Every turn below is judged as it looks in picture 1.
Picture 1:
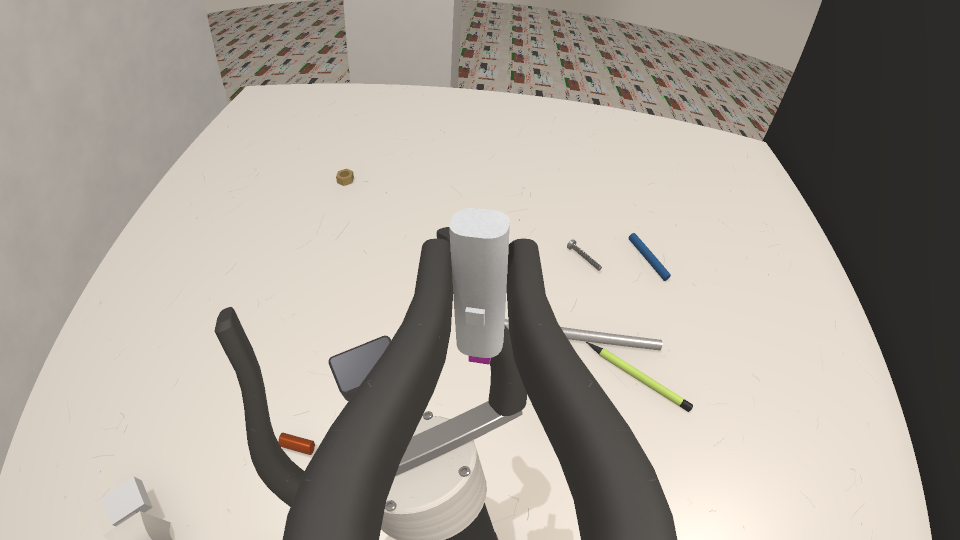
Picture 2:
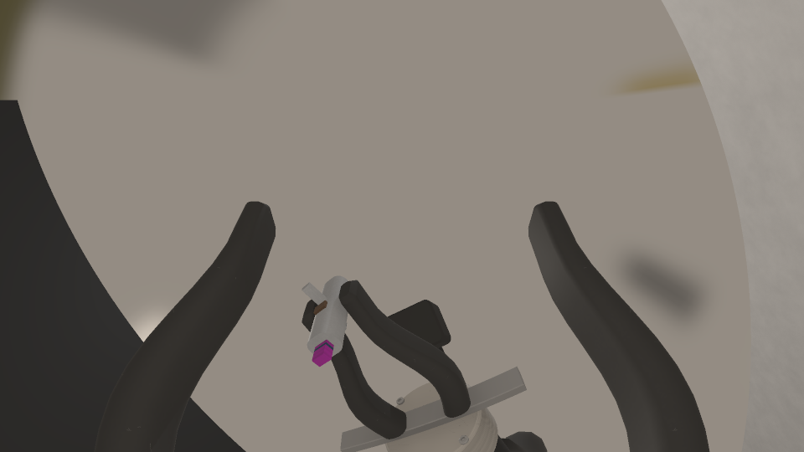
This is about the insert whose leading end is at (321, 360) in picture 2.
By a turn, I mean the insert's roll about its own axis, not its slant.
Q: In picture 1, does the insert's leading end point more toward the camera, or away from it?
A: away

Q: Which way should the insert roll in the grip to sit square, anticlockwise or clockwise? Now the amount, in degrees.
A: 11° anticlockwise
